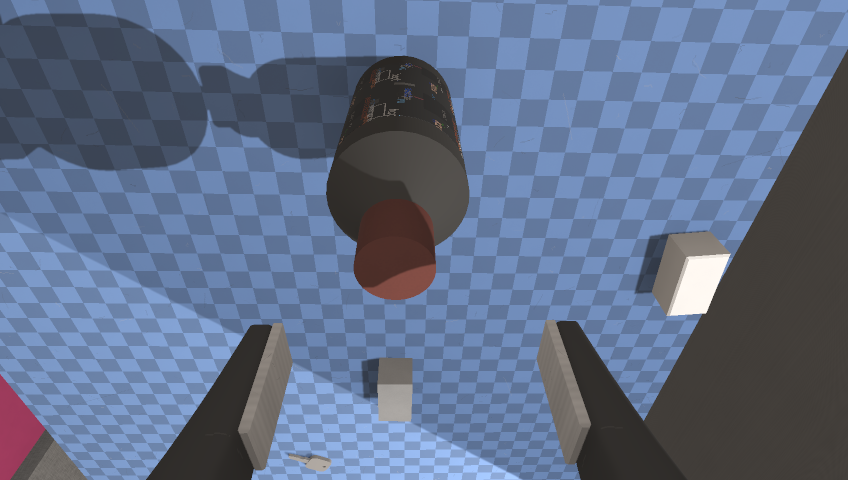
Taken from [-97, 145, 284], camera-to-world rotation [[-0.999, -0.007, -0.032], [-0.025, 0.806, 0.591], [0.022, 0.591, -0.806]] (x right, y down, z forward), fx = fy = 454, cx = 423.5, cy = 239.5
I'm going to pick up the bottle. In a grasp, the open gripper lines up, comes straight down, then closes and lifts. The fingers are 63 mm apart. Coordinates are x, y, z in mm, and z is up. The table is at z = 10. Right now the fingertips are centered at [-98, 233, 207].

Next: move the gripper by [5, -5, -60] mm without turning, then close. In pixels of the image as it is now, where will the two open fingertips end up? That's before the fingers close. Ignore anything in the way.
[308, 199] and [488, 198]

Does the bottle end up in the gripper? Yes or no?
No
